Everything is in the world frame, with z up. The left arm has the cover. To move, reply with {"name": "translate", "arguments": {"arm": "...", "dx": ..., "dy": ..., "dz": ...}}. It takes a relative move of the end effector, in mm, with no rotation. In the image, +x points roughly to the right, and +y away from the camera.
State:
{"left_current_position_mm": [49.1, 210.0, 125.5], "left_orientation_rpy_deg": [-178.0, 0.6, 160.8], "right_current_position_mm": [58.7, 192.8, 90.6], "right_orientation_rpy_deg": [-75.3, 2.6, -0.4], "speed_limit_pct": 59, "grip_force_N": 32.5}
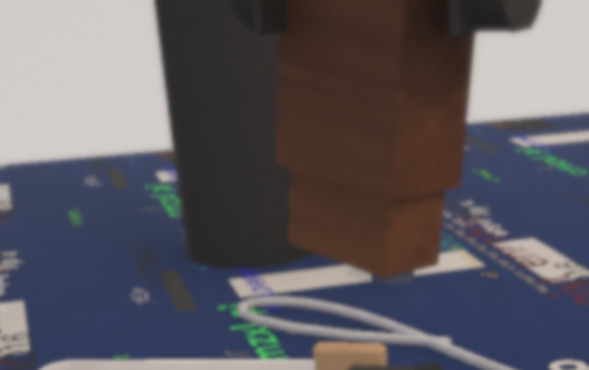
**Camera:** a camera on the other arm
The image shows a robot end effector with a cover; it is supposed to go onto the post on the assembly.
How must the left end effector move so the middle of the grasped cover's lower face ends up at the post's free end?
{"name": "translate", "arguments": {"arm": "left", "dx": -1.2, "dy": -7.2, "dz": -8.2}}
